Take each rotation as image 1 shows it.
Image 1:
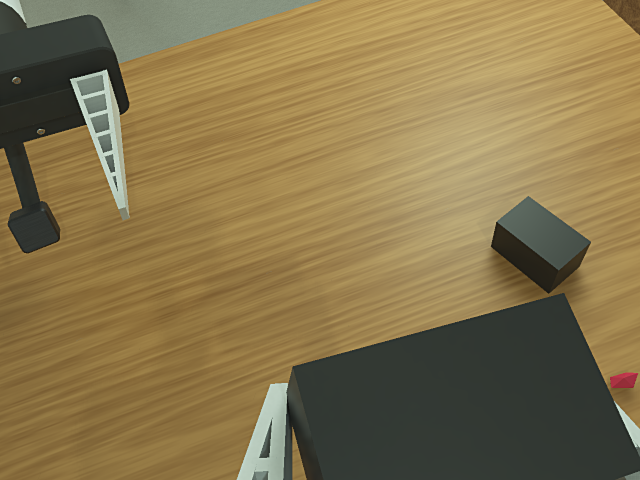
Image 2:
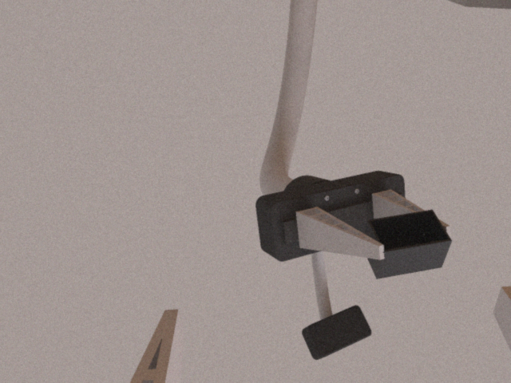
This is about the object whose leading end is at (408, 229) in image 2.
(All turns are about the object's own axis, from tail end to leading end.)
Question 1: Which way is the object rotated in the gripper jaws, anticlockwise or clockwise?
Anticlockwise
